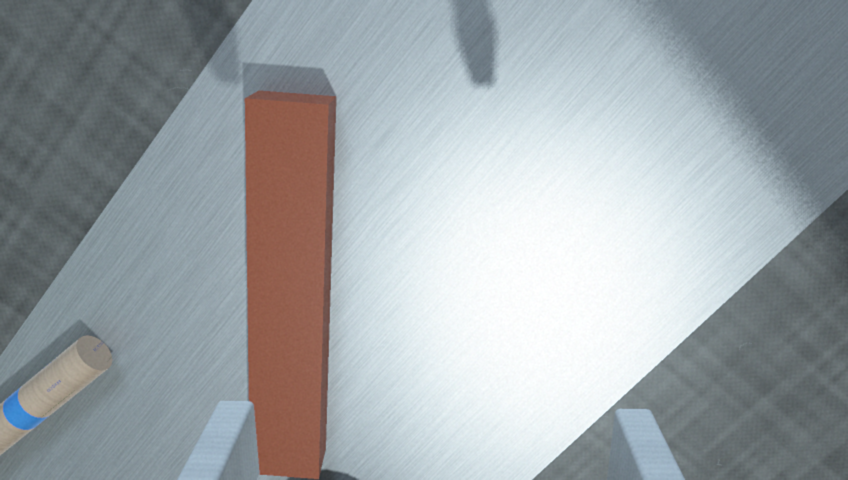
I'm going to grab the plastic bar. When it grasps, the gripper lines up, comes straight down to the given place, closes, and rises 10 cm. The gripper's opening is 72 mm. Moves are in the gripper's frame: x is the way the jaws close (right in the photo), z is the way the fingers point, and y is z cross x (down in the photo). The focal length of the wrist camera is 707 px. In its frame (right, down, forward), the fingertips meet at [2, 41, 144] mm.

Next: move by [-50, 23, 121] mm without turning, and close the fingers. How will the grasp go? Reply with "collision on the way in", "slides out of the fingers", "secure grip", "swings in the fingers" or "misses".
secure grip
